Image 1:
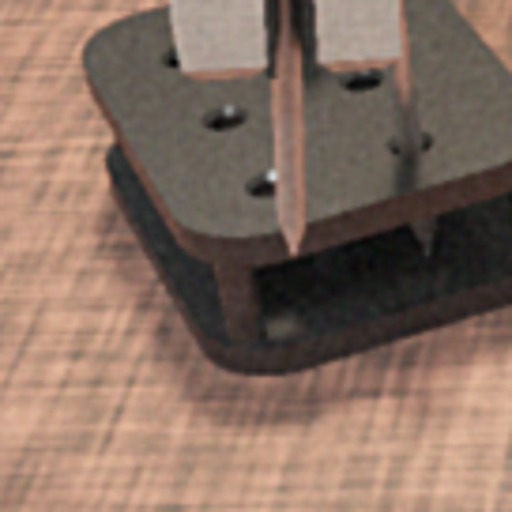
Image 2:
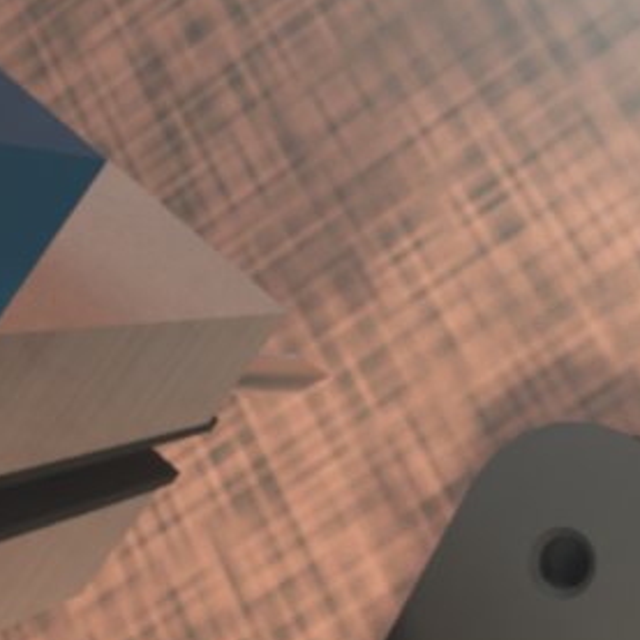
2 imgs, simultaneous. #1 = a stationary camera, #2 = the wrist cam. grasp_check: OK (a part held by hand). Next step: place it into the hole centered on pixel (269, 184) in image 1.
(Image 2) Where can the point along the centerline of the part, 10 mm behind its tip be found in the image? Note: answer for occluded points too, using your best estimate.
x=260, y=373
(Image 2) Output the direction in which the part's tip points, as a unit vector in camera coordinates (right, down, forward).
[0.32, 0.09, 0.94]
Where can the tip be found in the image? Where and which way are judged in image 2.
x=326, y=376
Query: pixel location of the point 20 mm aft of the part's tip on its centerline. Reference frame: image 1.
x=288, y=112
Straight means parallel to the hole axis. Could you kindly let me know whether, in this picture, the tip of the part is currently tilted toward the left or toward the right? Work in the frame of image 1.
The tip is tilted toward the left.
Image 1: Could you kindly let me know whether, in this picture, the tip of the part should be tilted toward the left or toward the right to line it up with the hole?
The tip should be tilted toward the right.
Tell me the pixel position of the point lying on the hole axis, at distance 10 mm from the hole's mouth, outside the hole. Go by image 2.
x=526, y=568
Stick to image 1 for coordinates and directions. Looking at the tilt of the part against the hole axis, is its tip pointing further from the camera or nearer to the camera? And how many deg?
0°
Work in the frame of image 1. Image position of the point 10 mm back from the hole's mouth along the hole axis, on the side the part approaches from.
x=257, y=120
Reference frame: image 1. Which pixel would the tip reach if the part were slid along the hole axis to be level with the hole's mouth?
x=302, y=294
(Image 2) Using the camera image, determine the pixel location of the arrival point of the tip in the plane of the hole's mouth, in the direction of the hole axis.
x=357, y=383
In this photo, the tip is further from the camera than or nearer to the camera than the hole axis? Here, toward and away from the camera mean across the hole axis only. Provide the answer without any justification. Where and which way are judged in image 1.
Nearer
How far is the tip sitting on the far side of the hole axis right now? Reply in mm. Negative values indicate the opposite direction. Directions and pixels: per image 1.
-27.4
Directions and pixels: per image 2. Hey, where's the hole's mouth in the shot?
x=561, y=562
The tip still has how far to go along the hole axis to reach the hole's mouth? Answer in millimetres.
6.2 mm
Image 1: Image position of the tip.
x=294, y=253
